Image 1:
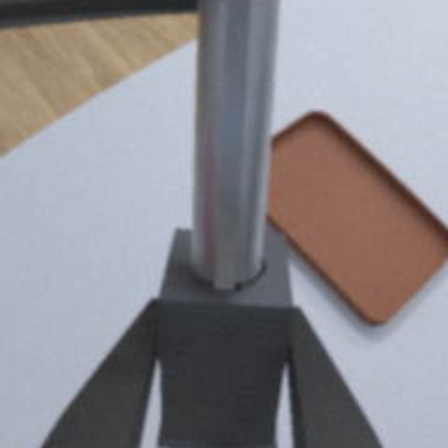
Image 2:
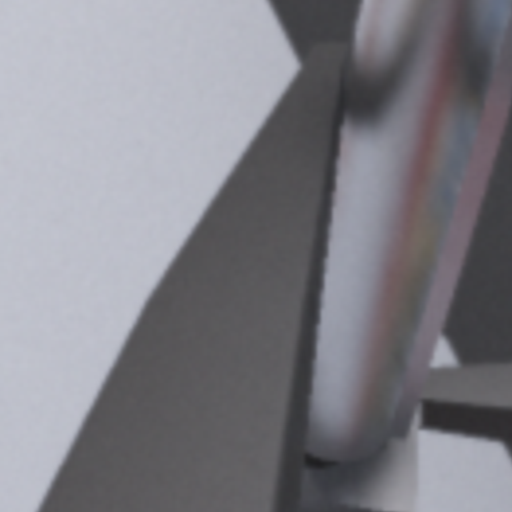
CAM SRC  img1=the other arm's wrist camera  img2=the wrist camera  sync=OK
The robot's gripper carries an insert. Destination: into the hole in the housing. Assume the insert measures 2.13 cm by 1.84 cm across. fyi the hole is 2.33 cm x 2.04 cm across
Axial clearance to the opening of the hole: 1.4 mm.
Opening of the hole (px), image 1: (228,263)
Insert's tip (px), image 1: (225,267)
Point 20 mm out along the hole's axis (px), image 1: (232,195)
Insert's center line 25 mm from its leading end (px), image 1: (230,177)
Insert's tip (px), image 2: (336,420)
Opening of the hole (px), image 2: (307,418)
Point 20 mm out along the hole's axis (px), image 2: (328,343)
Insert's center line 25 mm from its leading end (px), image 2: (359,324)
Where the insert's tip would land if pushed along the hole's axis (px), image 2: (334,425)
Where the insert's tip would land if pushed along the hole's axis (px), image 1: (225,272)
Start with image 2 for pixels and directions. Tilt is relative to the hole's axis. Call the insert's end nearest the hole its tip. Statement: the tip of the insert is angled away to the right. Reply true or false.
true
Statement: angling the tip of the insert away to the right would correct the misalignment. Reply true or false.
false
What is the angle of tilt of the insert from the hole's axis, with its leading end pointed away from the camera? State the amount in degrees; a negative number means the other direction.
+0.7
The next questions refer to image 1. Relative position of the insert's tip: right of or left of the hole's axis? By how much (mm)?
0.5 mm left
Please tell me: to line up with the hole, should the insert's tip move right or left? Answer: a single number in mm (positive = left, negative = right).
-0.5
